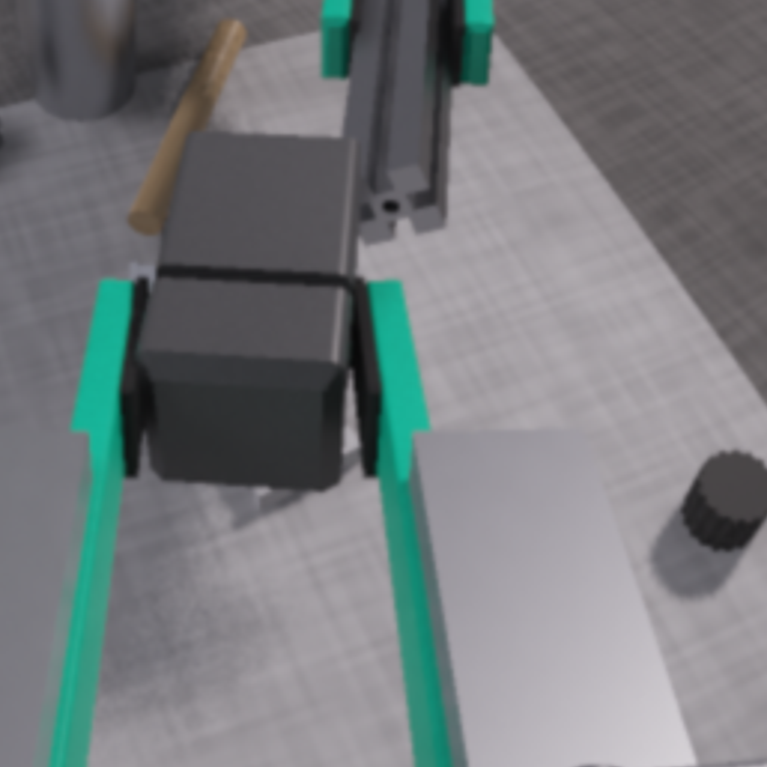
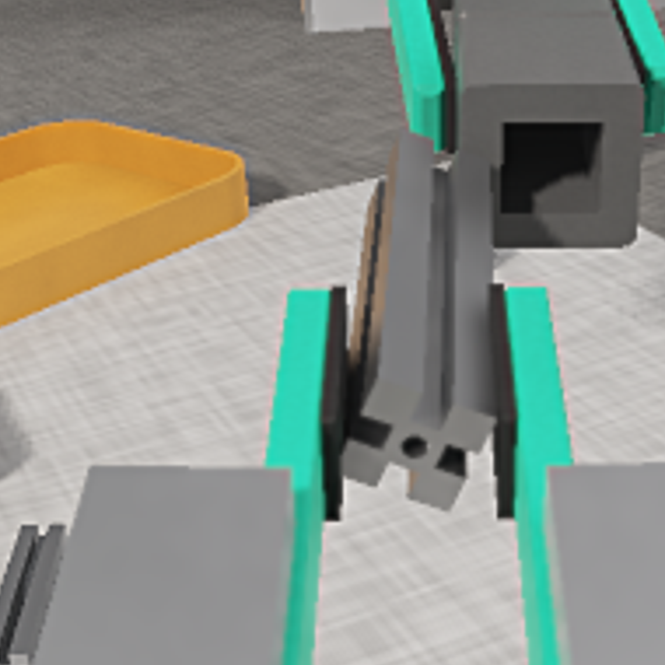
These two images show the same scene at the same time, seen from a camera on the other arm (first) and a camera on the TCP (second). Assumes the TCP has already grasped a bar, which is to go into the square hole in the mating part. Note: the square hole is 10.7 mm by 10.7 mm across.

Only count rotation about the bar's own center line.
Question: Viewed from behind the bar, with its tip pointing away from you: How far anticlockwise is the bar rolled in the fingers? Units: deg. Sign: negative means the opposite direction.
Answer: -22

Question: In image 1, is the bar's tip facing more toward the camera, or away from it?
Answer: toward

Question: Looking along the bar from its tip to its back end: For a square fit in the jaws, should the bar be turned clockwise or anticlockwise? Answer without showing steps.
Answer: clockwise

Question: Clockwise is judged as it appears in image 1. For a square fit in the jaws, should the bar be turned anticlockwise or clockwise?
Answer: clockwise

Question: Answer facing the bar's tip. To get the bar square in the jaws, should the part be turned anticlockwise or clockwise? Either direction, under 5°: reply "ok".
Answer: clockwise
